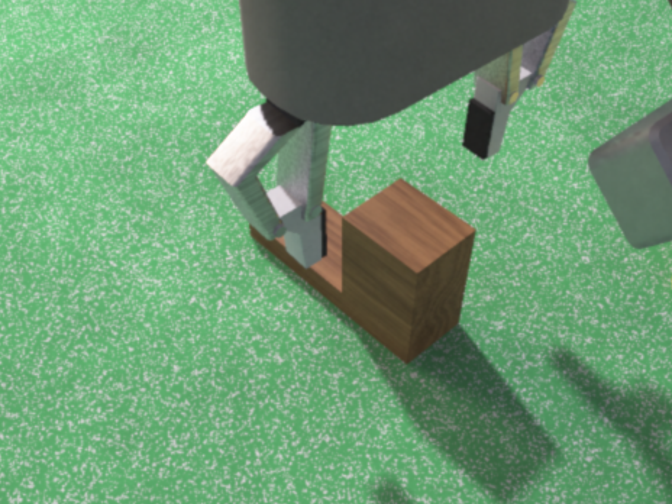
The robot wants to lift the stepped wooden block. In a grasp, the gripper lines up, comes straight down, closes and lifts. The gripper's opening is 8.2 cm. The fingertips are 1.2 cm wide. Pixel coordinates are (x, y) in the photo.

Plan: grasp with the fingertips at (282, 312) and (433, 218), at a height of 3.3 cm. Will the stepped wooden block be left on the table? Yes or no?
No
